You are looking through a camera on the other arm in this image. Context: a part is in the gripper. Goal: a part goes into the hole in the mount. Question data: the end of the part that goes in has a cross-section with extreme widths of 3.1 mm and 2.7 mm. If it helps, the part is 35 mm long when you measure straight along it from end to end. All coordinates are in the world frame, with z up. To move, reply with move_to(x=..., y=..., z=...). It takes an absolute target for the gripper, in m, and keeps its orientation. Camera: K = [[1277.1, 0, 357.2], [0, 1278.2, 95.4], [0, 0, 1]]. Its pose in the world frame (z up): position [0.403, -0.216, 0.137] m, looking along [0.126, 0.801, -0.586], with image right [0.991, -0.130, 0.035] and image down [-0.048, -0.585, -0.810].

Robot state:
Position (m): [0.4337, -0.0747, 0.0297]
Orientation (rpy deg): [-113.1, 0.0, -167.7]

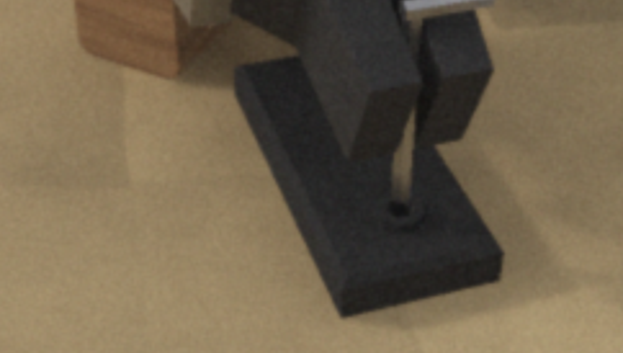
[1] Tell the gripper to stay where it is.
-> move_to(x=0.4337, y=-0.0747, z=0.0297)
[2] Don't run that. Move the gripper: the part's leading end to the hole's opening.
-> move_to(x=0.4337, y=-0.0747, z=0.0273)
